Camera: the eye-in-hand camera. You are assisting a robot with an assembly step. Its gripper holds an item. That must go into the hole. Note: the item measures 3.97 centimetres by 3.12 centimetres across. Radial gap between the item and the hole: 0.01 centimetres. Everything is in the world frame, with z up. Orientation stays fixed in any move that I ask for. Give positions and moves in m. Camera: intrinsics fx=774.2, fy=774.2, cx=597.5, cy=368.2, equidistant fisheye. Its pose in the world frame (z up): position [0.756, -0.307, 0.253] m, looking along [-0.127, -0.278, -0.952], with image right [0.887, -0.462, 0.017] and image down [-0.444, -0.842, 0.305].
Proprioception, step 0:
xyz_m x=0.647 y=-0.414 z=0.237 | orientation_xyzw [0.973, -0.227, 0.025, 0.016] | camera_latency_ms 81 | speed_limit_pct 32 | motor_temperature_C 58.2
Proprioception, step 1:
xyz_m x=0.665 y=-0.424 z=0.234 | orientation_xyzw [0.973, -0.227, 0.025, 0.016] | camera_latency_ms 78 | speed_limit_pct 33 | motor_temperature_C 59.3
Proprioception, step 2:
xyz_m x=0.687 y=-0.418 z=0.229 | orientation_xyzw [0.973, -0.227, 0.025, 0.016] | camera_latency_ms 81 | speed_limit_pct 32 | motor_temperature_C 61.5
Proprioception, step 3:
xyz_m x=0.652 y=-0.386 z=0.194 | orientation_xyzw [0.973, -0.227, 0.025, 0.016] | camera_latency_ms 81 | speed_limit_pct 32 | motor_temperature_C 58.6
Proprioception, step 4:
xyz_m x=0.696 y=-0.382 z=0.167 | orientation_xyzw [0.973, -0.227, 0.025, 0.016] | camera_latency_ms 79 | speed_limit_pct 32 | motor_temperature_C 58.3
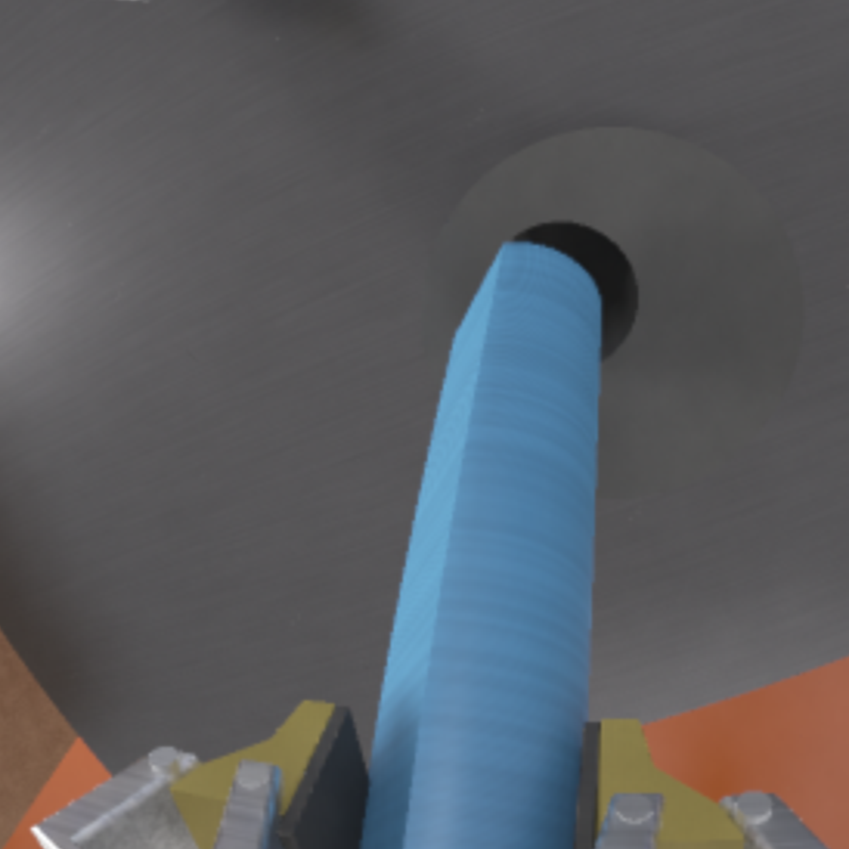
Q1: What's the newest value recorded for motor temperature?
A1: 58.3 C
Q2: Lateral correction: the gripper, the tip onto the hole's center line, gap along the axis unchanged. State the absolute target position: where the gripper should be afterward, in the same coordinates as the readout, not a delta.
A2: x=0.705 y=-0.386 z=0.167
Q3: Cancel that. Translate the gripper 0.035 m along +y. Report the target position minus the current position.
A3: x=0.000 y=0.035 z=0.000
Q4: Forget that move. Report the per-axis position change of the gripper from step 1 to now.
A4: x=0.031 y=0.042 z=-0.067
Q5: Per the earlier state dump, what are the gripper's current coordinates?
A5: x=0.696 y=-0.382 z=0.167
